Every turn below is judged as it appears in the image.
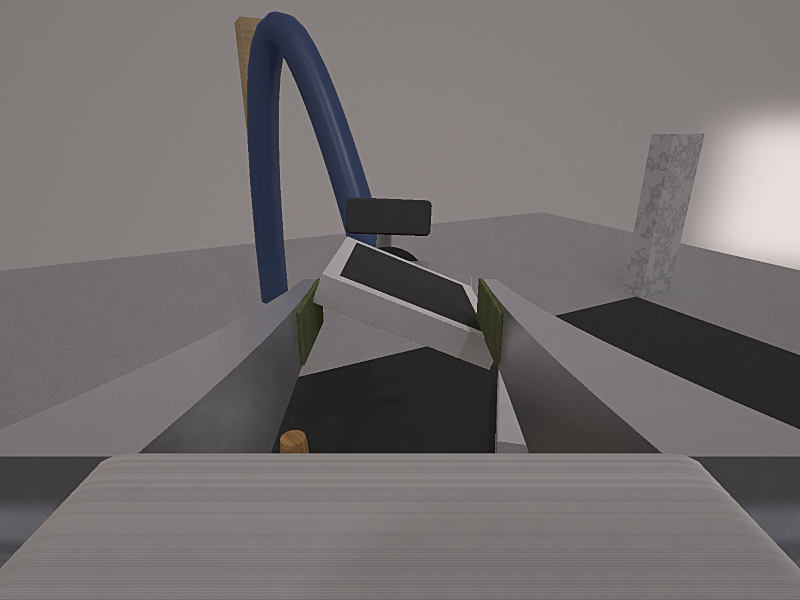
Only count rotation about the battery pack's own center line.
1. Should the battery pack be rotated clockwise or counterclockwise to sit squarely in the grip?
counterclockwise
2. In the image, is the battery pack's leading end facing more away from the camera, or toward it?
away
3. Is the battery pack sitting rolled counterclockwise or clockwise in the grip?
clockwise
